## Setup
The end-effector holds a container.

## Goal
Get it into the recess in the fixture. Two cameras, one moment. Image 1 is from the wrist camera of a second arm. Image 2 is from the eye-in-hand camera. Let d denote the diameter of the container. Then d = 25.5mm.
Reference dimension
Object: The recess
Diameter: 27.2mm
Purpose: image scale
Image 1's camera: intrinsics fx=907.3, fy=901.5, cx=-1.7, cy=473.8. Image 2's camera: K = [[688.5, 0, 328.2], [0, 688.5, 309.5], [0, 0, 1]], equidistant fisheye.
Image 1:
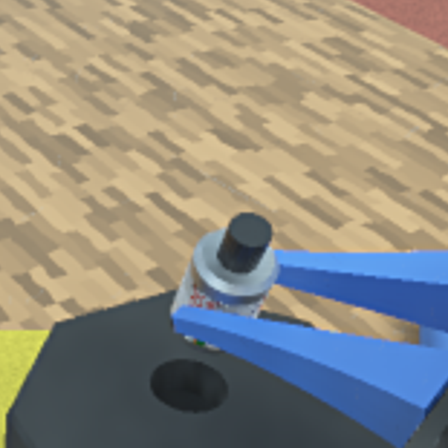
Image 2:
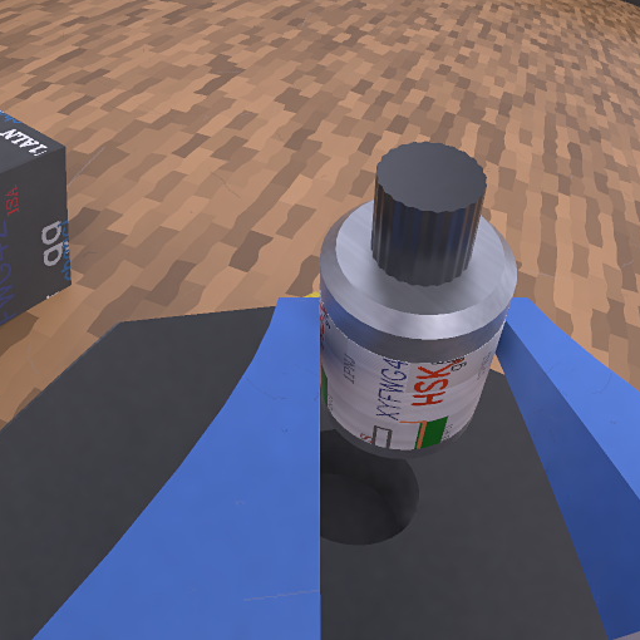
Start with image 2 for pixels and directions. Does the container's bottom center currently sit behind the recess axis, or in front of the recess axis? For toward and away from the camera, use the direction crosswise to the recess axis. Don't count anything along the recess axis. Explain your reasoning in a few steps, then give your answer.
Image 2: bottom at (398, 395), recess at (349, 483)
Image 1: bottom at (207, 325), recess at (188, 385)
Let g be the gap along the axis, d the offset away from image 2's camera, and s the offset to the right in image 2
s ≈ 2.8 mm
In image 2 it looks 16.2 mm out along the axis: 0.62 g + 0.79 d - 0.01 s = 16.2
In image 1 it looks 0.9 mm across the axis (right is positive): -0.75 d + 0.66 s = 0.9
Solving: g = 24.6 mm, d = 1.3 mm
Final answer: Behind
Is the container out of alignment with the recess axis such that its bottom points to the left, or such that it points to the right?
Right
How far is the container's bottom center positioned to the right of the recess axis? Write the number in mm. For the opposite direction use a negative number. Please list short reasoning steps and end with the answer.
Bottom at (398, 395), recess at (349, 483)
Gap along the axis ≈ 24.7 mm
Pushed straight in, it lands at (365, 483)
Its miss has a component of 14.6 px to the right
Scale that way ≈ 5.29 px/mm
Offset = 14.6 / 5.29 = 2.8 mm
Final answer: 2.8
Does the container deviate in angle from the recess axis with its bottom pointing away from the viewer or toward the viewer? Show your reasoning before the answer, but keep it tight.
If it were straight, the container would be seen about 46° from end-on
It's seen about 33° from end-on
Its back end leans 46 - 33 = 13° toward the viewer, so its bottom points away from the viewer
Final answer: Away
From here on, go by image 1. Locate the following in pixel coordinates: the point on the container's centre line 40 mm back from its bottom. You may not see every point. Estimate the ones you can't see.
(244, 243)
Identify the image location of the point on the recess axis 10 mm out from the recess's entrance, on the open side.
(194, 363)
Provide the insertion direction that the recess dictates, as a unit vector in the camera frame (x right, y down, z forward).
[-0.03, 0.66, 0.75]
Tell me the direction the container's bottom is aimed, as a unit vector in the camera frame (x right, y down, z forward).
[-0.06, 0.44, 0.90]
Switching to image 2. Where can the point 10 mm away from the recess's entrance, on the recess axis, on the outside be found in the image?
(361, 451)
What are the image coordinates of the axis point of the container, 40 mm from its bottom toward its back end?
(426, 214)
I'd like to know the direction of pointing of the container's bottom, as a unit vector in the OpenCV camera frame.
[-0.01, 0.64, 0.77]
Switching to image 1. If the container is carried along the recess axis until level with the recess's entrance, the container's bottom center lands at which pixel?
(192, 380)
